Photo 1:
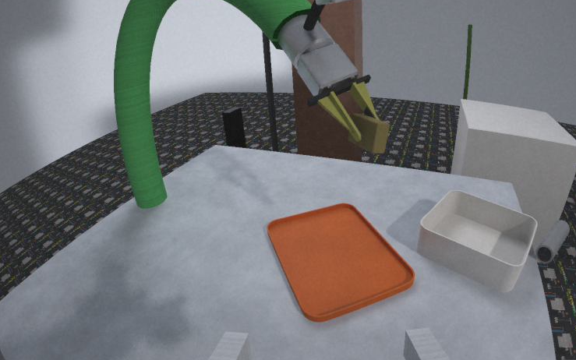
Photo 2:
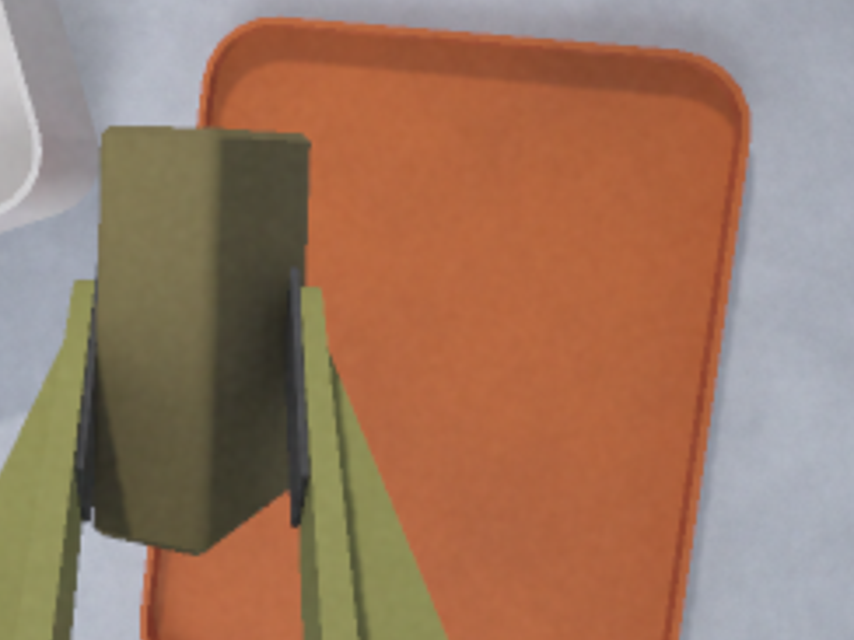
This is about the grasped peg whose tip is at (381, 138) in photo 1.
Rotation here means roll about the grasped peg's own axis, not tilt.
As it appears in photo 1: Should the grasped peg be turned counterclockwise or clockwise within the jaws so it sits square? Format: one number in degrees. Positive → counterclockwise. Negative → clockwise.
+26
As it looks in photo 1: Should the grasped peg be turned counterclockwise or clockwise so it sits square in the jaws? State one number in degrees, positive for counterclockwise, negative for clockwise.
+26
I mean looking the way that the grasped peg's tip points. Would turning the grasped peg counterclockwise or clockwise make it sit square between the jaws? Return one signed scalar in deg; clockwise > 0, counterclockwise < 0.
+26
